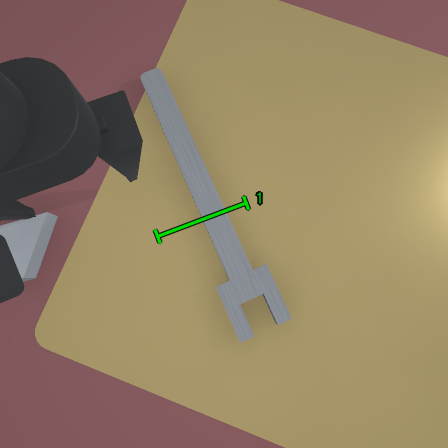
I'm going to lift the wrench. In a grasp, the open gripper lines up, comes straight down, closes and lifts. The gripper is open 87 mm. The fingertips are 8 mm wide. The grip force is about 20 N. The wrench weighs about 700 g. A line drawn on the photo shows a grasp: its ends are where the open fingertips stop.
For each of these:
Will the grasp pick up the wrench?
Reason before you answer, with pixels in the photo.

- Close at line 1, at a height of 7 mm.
Open fingertips: (157, 236) and (246, 203)
Way in: clear.
The fingers overlap it by 6 mm from their tips.
Width at the pads: 21 mm
Once gripped, the pads press on it head-on.
Weight: about 700 g
Center of mass: (209, 205), 10 mm horizontally from the middle of where it's gripped
The pads can hold that.
Answer: Yes.
